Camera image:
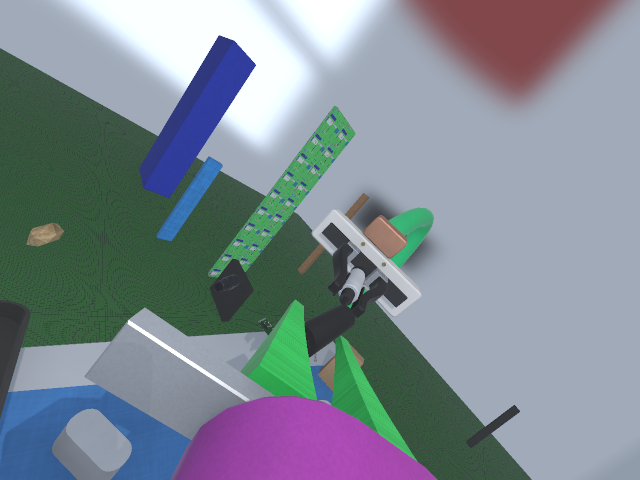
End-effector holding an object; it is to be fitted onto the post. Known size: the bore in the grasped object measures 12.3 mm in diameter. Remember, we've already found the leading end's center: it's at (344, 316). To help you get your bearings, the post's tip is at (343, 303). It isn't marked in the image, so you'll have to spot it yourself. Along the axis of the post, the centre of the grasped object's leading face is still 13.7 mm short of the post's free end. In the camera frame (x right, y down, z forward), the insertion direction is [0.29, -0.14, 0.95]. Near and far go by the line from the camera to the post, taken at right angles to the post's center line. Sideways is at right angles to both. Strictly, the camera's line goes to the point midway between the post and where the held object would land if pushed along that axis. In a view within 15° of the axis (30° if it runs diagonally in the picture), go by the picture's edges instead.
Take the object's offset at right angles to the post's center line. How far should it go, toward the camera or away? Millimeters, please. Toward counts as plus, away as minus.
+1.5 mm
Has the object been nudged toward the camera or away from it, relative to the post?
Away from it
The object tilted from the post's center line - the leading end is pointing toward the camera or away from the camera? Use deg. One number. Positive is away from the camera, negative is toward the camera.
0
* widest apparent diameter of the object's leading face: 26 px
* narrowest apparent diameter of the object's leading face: 20 px
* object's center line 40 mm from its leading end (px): (307, 338)
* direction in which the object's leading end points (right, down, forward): [0.55, 0.00, 0.83]
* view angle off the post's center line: 26°
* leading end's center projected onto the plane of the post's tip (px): (347, 308)
